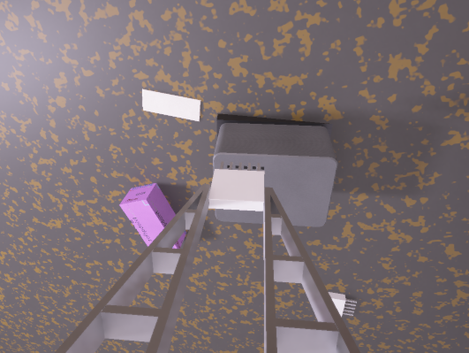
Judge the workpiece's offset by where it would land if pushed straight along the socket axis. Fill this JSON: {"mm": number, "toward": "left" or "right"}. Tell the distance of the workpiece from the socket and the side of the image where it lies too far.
{"mm": 3.3, "toward": "left"}

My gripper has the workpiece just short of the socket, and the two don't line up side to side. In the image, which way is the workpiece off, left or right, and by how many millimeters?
Left, 3.3 mm

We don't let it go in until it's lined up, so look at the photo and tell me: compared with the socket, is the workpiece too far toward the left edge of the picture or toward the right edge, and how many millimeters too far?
Toward the left edge, 3.3 mm

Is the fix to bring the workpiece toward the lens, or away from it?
Away from the lens, 10.4 mm.

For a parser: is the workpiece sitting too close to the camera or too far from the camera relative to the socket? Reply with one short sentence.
It is too close to the camera.
